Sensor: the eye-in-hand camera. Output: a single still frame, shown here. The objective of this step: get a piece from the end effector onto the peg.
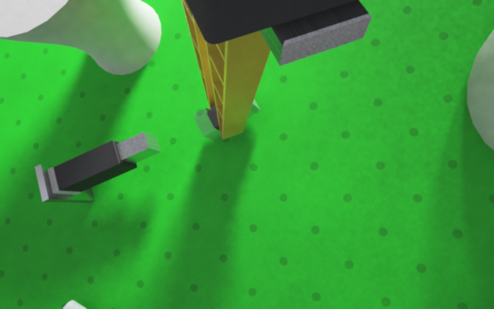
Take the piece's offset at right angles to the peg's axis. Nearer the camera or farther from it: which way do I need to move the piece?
Nearer the camera.
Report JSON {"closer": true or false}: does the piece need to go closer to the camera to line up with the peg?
{"closer": true}
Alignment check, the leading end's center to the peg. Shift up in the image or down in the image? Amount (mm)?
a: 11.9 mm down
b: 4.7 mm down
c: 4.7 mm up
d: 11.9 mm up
c
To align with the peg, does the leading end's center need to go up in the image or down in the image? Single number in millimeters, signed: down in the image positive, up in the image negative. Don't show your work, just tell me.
-4.7
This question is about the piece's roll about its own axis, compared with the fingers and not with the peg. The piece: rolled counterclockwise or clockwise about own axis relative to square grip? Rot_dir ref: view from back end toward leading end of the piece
Counterclockwise
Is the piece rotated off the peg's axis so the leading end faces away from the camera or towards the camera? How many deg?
0°
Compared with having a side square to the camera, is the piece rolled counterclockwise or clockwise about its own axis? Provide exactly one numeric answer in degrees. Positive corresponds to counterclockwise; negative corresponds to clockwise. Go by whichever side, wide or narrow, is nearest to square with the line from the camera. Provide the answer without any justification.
-20
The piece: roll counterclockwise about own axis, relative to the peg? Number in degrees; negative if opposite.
+2
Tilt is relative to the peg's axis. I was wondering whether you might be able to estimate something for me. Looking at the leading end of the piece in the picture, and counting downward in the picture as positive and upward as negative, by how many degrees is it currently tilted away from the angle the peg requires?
+7°
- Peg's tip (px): (152,142)
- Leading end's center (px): (204,128)
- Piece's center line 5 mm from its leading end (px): (211,124)
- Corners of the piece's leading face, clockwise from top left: (192,115), (205,121), (215,141), (203,137)
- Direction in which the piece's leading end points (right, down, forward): [-0.85, 0.49, 0.20]
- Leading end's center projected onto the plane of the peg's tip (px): (162,147)
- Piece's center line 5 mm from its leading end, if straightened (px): (212,125)
